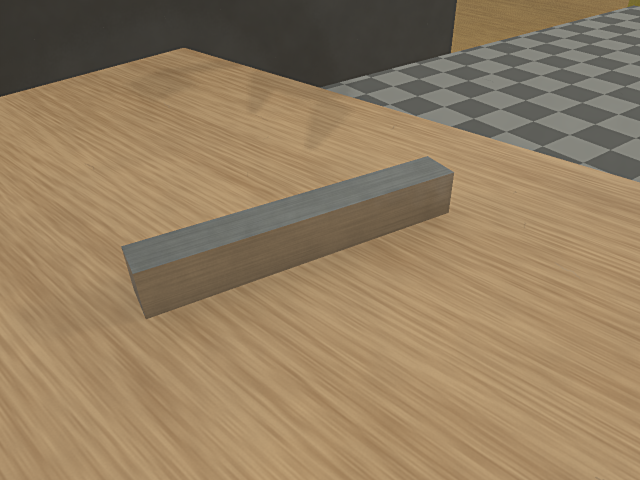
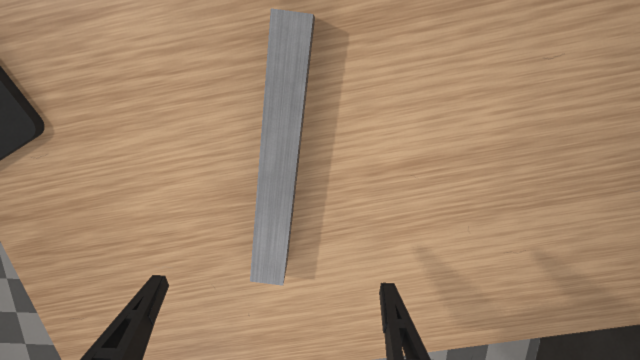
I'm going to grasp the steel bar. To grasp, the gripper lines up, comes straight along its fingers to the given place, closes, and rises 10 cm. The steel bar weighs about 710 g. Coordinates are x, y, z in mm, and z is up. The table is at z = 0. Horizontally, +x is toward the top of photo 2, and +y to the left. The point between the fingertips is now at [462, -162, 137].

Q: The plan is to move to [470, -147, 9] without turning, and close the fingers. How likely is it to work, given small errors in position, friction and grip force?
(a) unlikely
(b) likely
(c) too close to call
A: b

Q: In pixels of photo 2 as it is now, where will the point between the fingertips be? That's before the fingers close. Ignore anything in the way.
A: [277, 152]

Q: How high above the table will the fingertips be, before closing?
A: 9 mm

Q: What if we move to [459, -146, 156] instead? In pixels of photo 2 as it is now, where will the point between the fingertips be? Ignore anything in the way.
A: [207, 330]

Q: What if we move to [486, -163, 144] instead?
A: [270, 224]

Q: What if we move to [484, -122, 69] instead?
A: [207, 156]

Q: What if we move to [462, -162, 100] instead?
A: [286, 230]

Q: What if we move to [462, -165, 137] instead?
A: [284, 283]

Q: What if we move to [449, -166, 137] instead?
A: [286, 317]
